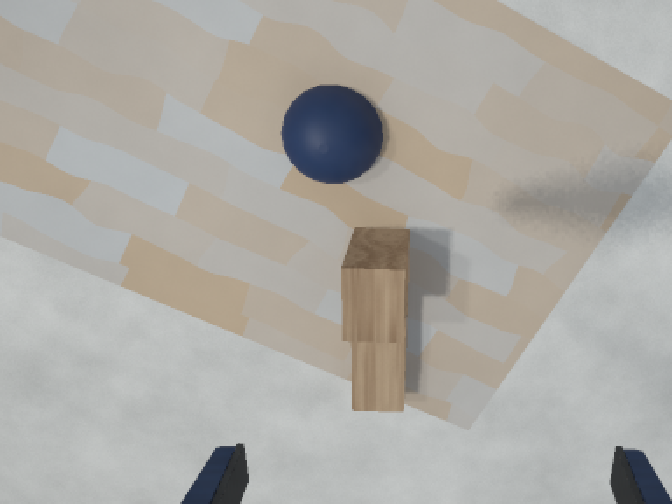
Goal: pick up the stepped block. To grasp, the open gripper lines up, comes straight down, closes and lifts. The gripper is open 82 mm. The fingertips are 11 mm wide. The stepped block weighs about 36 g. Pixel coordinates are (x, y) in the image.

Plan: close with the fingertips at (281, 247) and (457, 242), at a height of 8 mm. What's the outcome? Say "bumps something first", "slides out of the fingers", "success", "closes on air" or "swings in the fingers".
success
